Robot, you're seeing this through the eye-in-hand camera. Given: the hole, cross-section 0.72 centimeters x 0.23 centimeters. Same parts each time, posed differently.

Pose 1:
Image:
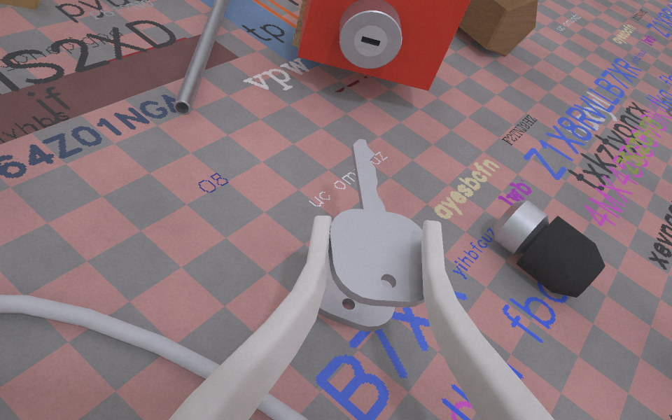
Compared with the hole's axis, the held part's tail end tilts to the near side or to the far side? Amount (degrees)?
7° to the far side
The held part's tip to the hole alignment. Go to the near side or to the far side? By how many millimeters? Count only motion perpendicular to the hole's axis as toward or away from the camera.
1 mm to the near side
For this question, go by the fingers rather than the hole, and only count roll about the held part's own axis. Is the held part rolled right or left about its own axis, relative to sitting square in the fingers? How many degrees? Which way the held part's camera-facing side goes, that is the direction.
18° right
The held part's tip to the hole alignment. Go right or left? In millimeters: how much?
5 mm right
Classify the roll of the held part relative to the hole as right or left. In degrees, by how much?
1° right
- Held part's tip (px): (361, 141)
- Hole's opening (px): (370, 41)
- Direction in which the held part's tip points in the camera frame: [-0.10, -0.78, 0.62]

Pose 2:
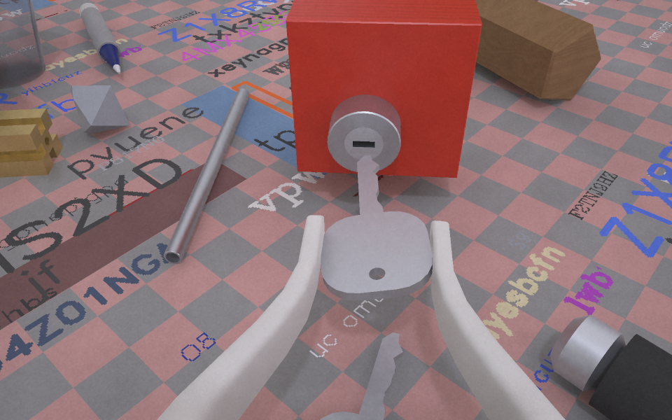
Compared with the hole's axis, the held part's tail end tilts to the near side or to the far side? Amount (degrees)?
0°
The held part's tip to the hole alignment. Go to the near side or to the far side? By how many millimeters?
0 mm
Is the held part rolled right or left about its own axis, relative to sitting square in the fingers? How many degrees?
8° left
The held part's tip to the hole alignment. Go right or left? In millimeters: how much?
2 mm left
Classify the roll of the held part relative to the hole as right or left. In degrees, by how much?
8° left
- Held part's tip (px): (367, 157)
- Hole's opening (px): (363, 144)
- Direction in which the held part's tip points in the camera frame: [-0.01, -0.65, 0.76]

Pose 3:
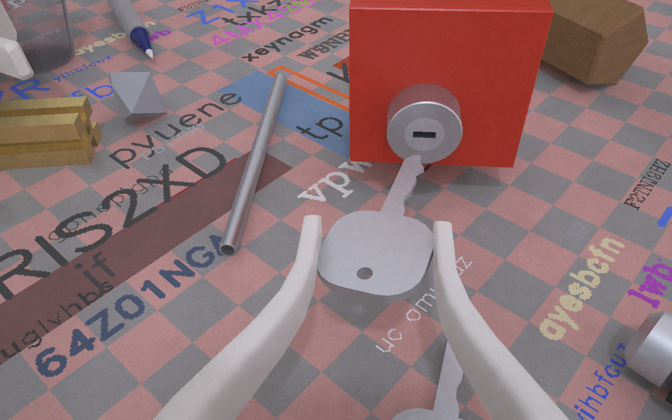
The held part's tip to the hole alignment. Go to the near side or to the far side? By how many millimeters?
2 mm to the near side
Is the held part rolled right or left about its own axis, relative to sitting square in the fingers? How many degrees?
5° left
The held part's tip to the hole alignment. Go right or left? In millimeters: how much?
2 mm right
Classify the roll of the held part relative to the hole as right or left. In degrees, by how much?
5° left
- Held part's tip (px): (417, 157)
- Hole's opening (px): (424, 134)
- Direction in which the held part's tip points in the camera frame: [0.36, -0.65, 0.67]

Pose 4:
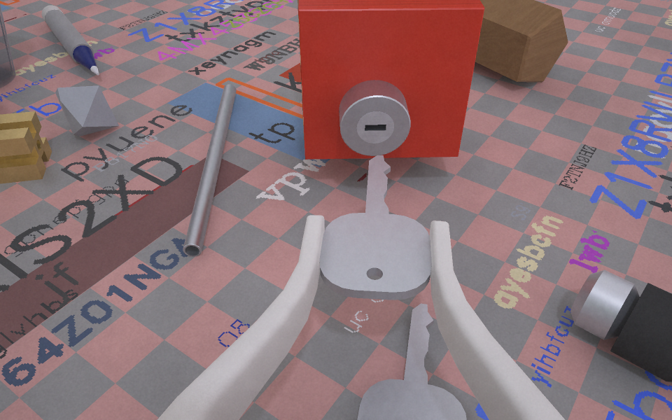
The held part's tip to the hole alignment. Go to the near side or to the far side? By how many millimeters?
0 mm
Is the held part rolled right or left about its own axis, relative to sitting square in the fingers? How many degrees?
0°
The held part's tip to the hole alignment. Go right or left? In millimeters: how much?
0 mm
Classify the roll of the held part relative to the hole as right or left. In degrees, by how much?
1° left
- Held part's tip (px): (380, 157)
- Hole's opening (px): (375, 127)
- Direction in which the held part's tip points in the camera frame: [0.09, -0.65, 0.75]

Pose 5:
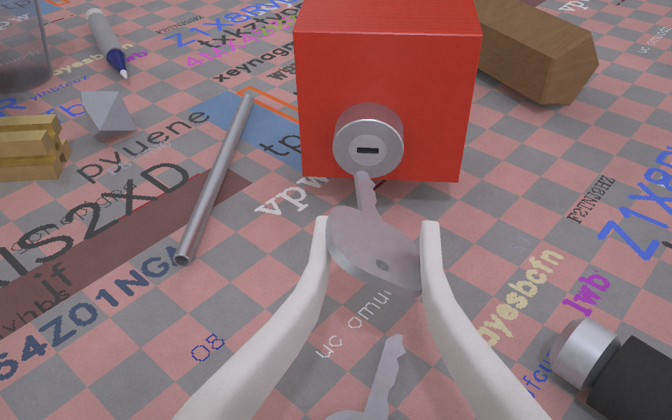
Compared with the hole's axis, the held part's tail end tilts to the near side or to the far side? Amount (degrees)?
10° to the near side
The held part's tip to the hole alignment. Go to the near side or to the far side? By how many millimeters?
1 mm to the near side
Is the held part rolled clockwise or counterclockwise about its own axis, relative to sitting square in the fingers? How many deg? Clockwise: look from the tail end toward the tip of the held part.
29° clockwise
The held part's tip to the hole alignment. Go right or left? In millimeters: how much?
1 mm right
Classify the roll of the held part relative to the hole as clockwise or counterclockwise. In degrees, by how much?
30° clockwise
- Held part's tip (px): (363, 174)
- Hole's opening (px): (367, 150)
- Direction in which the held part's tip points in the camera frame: [-0.03, -0.52, 0.86]

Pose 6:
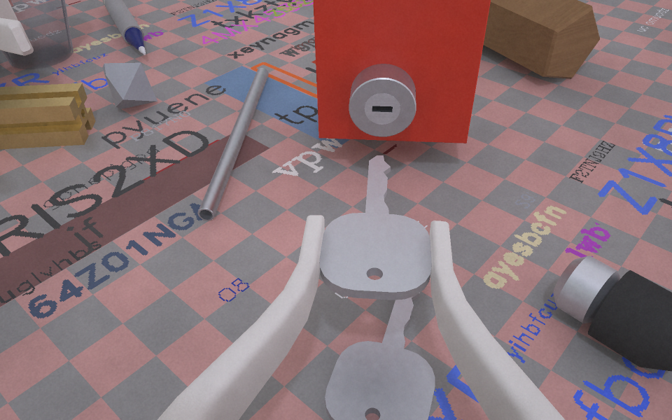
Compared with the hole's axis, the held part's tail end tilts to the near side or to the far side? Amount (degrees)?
0°
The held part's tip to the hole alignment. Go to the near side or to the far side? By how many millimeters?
0 mm
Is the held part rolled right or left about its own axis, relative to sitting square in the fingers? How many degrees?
0°
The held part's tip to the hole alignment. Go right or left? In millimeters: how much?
0 mm
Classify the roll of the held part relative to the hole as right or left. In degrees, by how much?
0°
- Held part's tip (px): (380, 157)
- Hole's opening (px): (382, 109)
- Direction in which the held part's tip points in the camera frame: [0.09, -0.65, 0.75]

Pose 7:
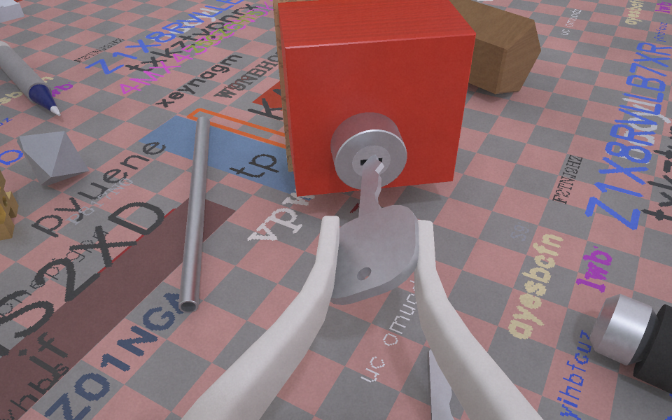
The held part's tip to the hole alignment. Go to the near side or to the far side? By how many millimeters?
4 mm to the far side
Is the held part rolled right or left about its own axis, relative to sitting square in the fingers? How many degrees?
31° left
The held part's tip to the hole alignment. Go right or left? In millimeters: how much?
1 mm left
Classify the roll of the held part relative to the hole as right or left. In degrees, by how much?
31° left
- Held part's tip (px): (374, 157)
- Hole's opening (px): (371, 161)
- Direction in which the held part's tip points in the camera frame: [0.09, -0.65, 0.75]
